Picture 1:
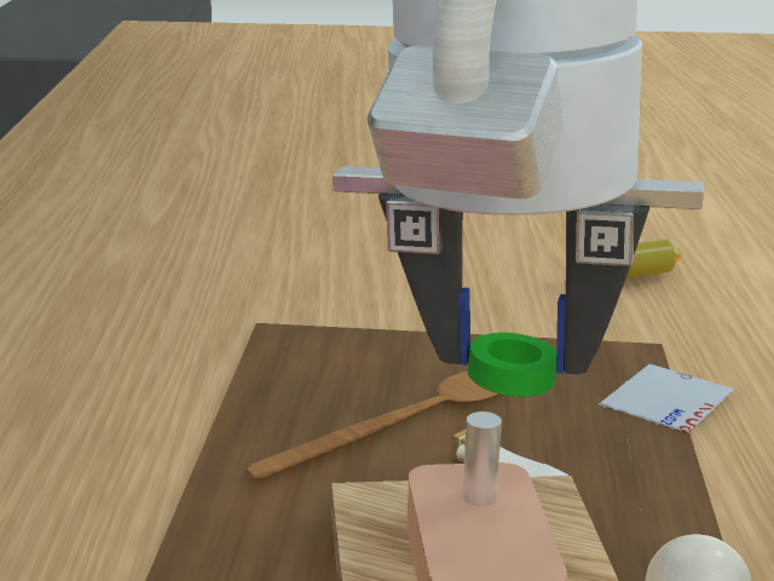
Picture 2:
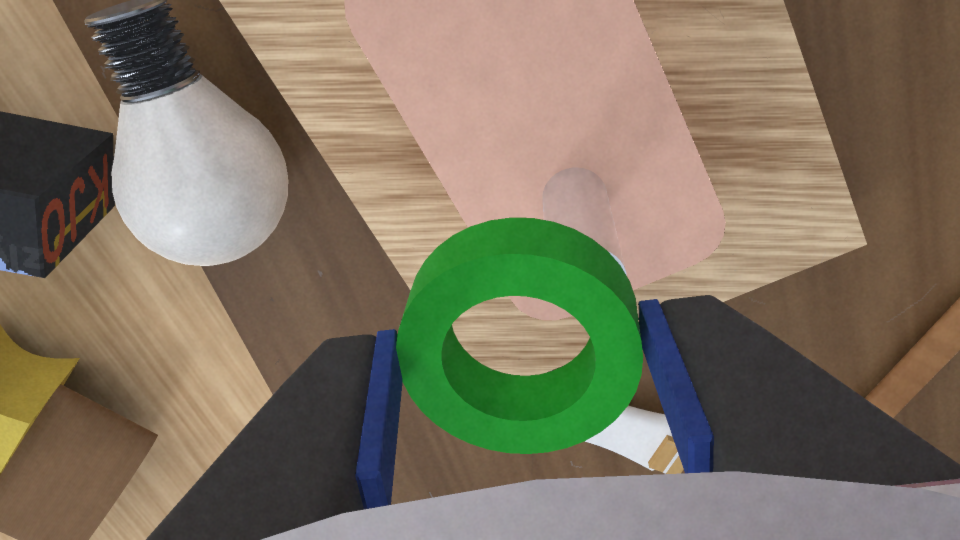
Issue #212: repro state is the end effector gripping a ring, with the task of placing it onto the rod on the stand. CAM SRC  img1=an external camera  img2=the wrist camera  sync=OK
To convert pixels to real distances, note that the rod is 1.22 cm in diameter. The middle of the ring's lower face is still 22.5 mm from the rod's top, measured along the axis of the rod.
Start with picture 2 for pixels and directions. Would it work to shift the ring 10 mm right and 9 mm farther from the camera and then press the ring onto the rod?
Not yet. Swing the ring's tail end 3 degrees right, pivoting on its leading end. Then make that move, and slide it straight on.
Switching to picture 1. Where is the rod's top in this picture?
(484,419)
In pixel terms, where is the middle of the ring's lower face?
(511,376)
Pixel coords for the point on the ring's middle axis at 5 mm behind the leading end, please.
(513,362)
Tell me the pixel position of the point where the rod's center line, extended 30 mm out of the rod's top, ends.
(488,341)
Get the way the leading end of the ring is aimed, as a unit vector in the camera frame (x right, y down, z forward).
[-0.08, 0.92, 0.39]
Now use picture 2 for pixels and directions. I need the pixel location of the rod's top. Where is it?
(587,281)
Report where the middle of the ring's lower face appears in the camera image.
(521,318)
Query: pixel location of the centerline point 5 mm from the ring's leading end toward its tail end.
(519,340)
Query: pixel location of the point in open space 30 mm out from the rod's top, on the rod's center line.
(606,403)
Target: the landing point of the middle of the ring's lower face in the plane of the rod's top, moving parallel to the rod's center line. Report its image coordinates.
(520,237)
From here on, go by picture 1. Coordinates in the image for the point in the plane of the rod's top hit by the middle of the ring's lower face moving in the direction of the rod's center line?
(507,435)
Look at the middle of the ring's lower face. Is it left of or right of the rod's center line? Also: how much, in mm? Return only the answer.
right, 8 mm
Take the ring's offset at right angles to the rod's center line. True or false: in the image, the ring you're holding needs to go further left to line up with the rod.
True
